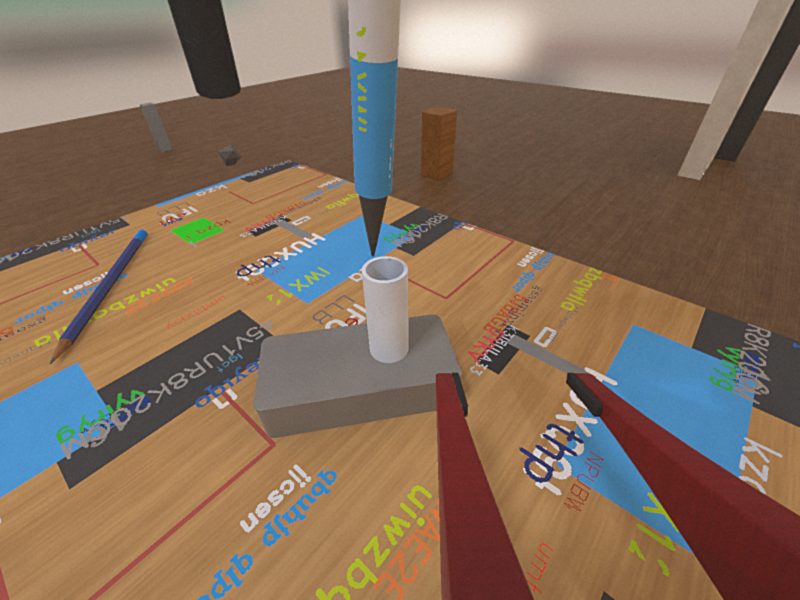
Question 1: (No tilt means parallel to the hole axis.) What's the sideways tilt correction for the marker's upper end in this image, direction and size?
Left, 4°
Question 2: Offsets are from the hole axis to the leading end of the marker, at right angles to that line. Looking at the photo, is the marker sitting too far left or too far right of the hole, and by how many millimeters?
Too far left, 4.4 mm
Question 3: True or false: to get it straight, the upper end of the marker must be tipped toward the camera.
False
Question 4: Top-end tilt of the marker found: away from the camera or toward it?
The top end is tilted 8° toward the camera.
